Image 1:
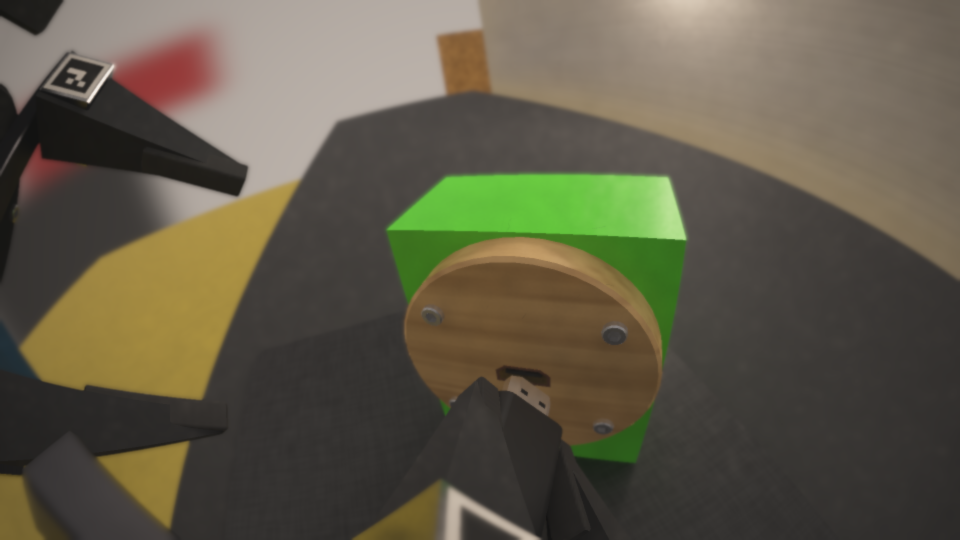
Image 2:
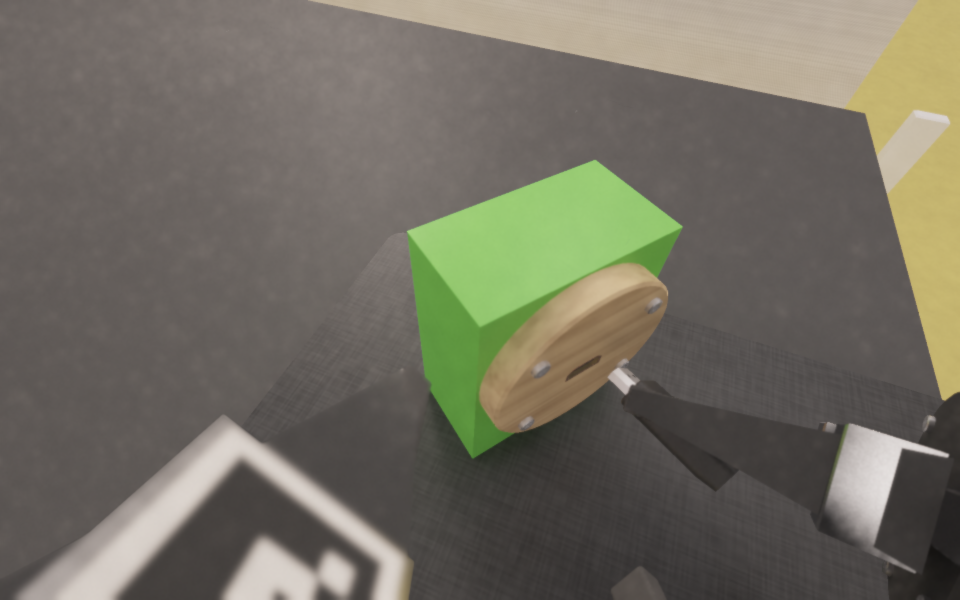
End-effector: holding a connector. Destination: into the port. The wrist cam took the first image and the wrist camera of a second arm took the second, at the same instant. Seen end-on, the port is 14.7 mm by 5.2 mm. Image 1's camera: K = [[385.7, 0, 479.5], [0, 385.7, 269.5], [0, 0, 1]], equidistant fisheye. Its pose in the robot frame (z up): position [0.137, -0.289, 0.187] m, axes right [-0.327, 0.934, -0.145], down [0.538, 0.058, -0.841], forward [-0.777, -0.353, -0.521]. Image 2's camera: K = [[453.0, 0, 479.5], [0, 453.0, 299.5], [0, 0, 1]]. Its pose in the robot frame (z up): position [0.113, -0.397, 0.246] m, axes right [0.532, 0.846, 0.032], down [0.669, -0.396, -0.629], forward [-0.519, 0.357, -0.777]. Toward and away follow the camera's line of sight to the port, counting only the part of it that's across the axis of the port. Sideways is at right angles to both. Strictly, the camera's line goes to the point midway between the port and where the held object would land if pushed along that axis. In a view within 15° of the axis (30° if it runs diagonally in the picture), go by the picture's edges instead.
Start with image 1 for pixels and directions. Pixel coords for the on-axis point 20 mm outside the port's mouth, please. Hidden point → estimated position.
(503, 429)
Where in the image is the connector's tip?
(530, 390)
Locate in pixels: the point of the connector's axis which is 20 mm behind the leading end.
(514, 451)
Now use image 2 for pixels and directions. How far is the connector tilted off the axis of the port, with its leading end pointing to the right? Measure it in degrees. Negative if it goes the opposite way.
-4
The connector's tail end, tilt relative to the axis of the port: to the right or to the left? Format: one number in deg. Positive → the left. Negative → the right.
-4
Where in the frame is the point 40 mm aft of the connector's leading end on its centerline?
(715, 463)
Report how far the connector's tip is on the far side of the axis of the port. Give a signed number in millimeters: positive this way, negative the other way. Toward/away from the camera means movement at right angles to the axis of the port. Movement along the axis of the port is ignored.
-3
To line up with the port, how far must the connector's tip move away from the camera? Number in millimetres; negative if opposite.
3
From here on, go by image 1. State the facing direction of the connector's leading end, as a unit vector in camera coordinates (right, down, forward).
[0.28, -0.50, 0.82]
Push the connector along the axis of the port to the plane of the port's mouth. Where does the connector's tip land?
(539, 363)
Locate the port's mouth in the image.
(522, 375)
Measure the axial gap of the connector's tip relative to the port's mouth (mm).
10 mm
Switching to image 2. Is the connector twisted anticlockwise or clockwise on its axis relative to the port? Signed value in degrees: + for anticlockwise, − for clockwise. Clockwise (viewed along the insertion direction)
-44
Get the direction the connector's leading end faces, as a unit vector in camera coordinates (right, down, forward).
[-0.58, -0.62, 0.53]
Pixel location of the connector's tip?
(618, 372)
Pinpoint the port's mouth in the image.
(584, 367)
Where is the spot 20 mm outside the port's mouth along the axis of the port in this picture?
(621, 409)
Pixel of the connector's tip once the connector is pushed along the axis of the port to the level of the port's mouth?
(599, 351)
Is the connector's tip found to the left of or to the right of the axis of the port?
right
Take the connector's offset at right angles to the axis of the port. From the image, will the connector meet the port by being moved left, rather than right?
Yes
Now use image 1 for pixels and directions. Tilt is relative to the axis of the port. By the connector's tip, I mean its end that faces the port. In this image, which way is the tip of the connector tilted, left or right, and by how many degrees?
Left, 3 degrees
